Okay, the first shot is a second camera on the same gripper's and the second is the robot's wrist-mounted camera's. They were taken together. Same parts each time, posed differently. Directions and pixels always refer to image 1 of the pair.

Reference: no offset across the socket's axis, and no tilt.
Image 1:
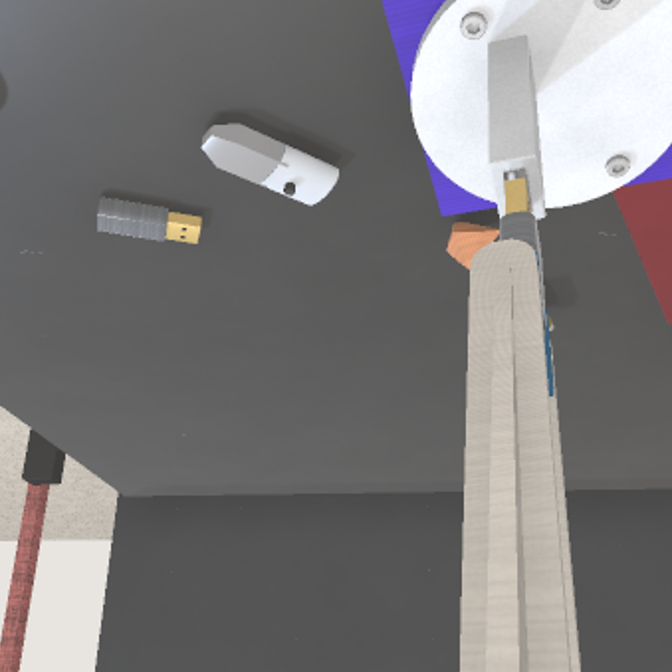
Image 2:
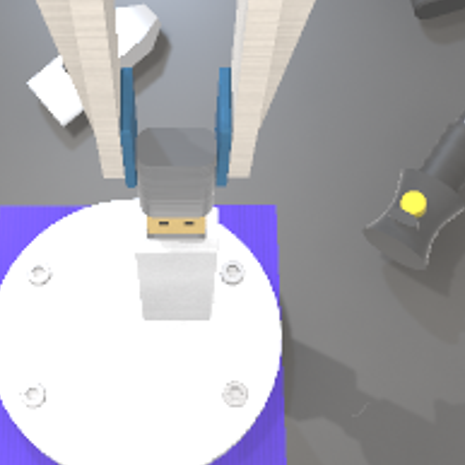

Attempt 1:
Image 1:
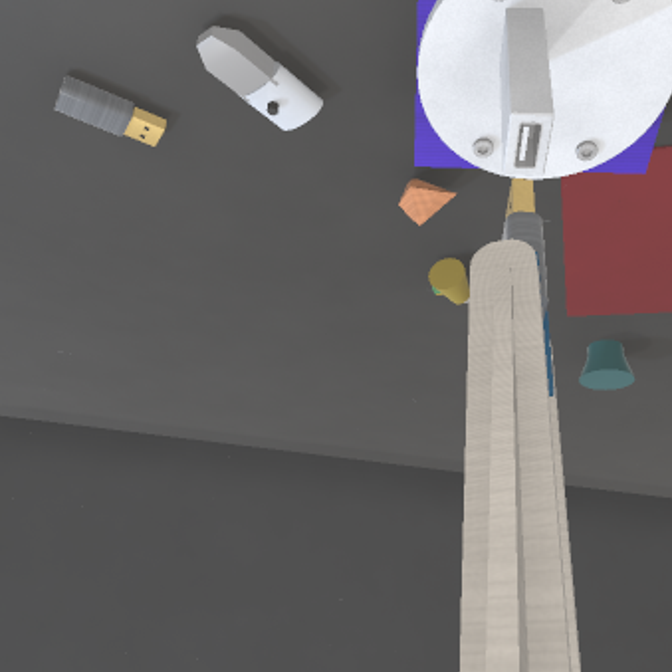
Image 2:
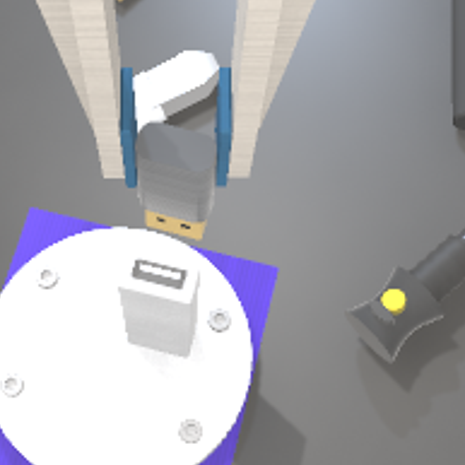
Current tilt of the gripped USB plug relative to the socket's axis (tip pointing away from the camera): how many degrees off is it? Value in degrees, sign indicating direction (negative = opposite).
0
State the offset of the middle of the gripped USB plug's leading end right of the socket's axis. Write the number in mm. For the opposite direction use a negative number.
-2.8
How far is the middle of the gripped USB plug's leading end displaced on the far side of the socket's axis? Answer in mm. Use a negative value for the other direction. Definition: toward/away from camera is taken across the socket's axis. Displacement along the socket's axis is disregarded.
-3.9
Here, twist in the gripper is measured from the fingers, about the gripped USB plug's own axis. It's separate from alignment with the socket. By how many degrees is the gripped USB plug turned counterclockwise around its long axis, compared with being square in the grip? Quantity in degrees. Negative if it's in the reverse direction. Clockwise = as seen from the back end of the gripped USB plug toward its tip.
-16
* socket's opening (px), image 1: (527, 146)

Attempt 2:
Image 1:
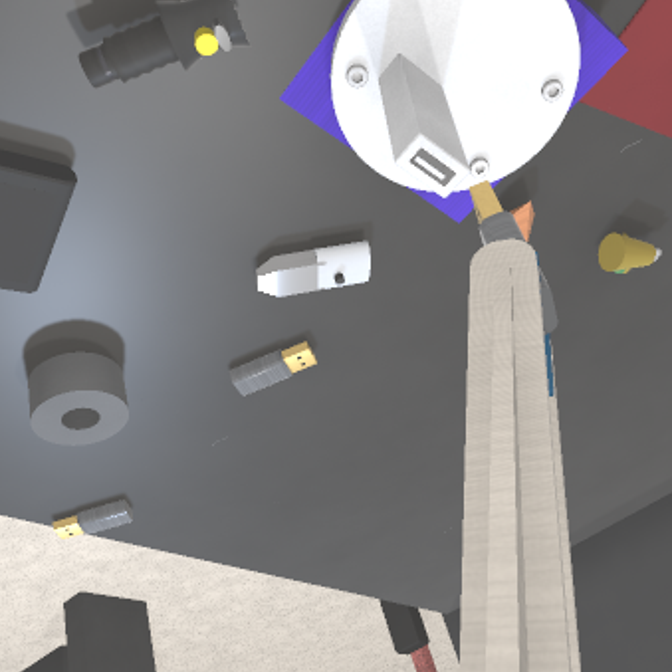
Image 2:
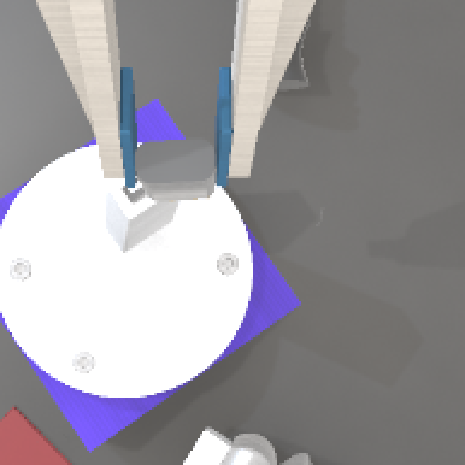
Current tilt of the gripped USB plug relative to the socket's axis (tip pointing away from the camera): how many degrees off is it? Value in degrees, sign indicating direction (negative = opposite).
-7
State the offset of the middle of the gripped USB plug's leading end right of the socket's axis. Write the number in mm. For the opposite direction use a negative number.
+9.0
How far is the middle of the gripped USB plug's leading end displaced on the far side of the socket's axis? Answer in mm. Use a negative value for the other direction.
-5.1
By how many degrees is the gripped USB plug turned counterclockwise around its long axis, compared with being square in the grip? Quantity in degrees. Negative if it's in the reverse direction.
+3
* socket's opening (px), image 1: (433, 167)

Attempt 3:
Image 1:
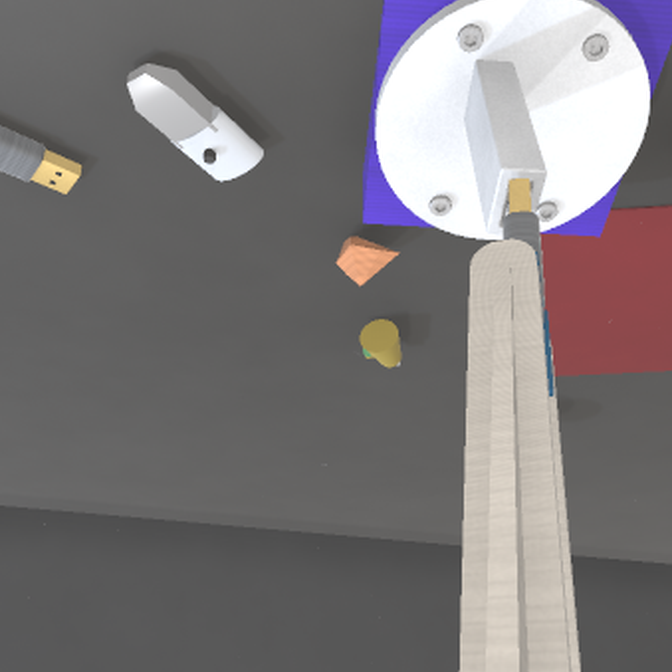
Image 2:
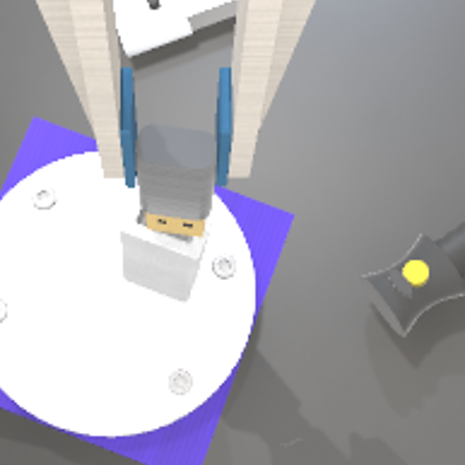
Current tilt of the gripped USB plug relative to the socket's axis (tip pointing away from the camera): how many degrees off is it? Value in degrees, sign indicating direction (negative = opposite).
-2
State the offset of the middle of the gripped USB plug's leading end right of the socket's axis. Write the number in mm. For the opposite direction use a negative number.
+0.8
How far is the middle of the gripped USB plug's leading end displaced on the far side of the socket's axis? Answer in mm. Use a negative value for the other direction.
-1.9
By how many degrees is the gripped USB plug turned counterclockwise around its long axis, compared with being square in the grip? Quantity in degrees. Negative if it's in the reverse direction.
-9
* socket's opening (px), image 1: (516, 204)

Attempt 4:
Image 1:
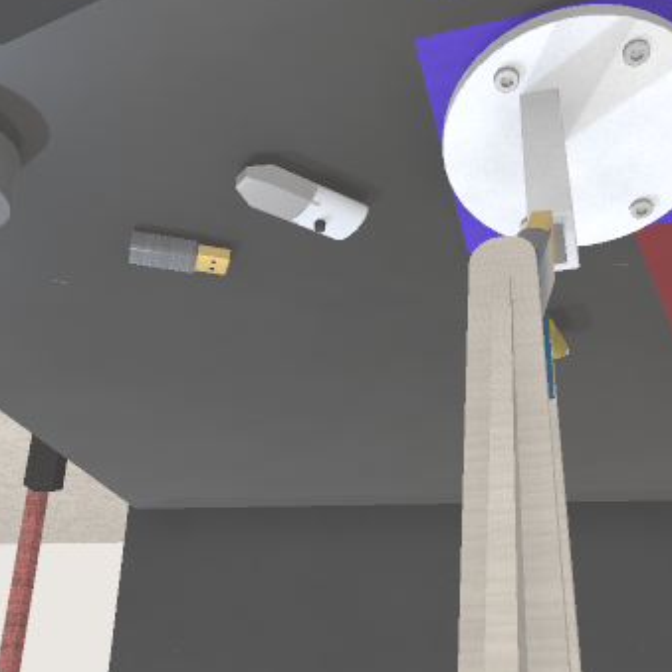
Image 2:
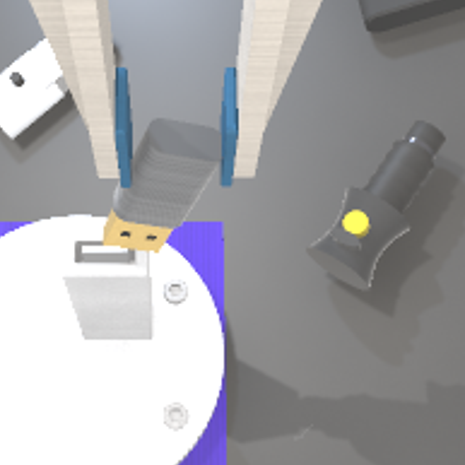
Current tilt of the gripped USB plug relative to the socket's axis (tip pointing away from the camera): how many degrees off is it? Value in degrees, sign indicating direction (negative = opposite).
+18
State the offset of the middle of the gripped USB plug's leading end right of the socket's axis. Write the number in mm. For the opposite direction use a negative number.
-2.0
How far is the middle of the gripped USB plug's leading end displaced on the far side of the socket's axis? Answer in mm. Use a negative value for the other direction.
-5.5
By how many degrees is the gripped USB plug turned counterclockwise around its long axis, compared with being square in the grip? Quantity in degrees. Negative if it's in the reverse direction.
+2
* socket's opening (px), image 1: (554, 244)

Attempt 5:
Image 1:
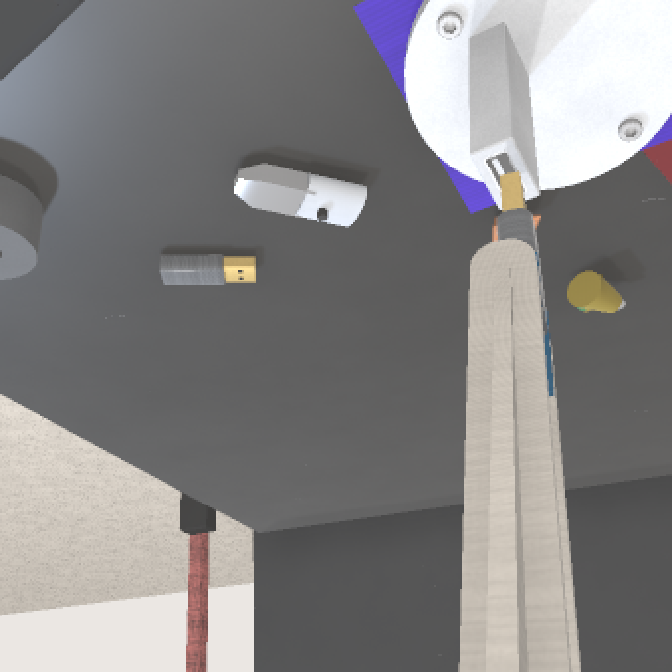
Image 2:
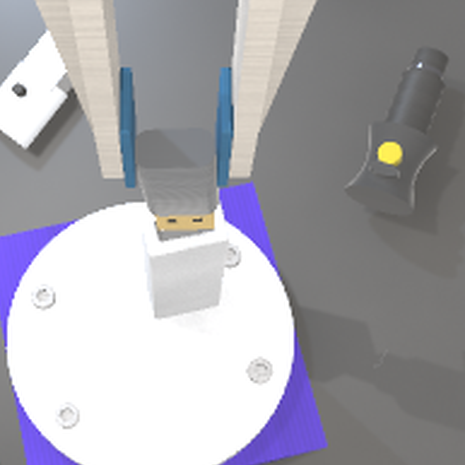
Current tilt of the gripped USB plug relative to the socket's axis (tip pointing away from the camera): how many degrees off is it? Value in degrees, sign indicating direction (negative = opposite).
-4
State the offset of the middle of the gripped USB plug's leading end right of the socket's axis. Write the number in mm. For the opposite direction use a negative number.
+1.4
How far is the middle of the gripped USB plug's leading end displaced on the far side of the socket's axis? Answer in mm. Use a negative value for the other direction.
-0.4
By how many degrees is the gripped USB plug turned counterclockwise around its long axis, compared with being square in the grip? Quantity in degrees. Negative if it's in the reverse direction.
0
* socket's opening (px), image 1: (505, 175)
